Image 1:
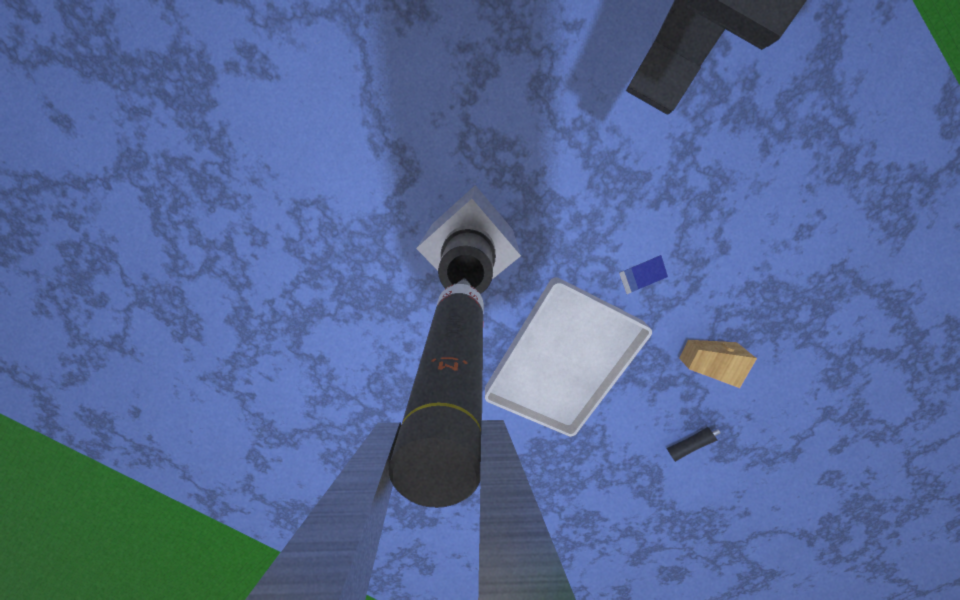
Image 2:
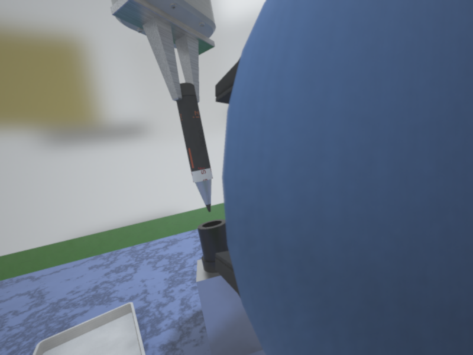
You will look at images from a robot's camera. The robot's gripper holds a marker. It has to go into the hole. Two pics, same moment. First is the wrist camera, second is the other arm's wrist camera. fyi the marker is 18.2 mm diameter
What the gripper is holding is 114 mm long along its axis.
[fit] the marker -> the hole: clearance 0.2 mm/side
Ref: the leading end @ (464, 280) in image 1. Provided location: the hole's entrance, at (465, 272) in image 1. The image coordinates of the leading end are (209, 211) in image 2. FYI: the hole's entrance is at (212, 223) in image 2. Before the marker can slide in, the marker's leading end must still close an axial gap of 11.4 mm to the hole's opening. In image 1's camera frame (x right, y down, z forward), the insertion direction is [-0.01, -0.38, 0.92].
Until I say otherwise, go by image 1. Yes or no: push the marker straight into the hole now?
Yes. It's lined up and straight, so guide it straight in.
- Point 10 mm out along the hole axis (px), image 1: (464, 279)
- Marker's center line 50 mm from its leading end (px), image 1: (457, 328)
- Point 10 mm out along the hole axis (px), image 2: (209, 213)
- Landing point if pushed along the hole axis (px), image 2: (212, 223)
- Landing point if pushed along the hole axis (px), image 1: (465, 272)
